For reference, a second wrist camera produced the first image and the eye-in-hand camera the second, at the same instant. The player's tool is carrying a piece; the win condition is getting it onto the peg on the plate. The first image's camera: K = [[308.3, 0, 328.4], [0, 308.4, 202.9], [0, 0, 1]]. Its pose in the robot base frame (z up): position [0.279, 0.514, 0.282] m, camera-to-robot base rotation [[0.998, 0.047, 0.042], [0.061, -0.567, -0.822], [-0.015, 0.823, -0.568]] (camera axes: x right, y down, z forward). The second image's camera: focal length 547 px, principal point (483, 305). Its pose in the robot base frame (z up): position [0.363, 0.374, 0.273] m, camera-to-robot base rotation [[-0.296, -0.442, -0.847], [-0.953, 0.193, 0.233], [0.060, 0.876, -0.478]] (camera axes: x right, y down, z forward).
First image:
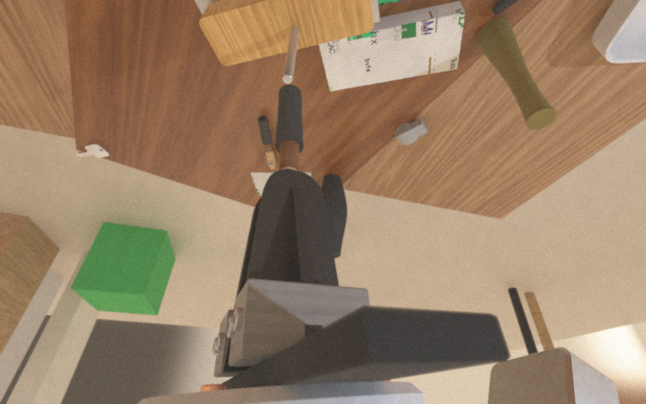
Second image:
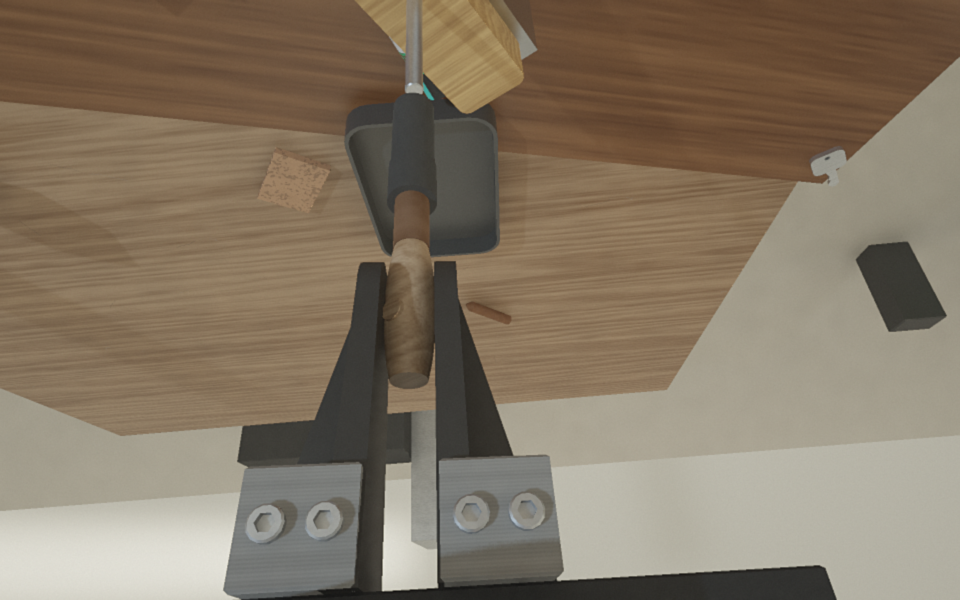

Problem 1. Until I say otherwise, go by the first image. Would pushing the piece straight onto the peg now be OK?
No. Swing the piece's tail end 4 deg left, pivoting on its leading end. Move the piece 2.4 mm left. Then slide it straight on.
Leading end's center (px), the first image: (290, 93)
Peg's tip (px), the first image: (287, 79)
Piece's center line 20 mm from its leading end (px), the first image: (289, 121)
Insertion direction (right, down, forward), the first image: [0.01, -0.82, 0.57]
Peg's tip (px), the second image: (414, 91)
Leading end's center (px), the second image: (413, 109)
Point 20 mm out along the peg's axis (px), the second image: (414, 141)
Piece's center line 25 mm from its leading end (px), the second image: (412, 172)
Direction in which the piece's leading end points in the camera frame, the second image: [-0.06, -0.84, 0.55]
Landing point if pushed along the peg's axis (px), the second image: (413, 84)
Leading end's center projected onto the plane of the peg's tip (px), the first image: (291, 81)
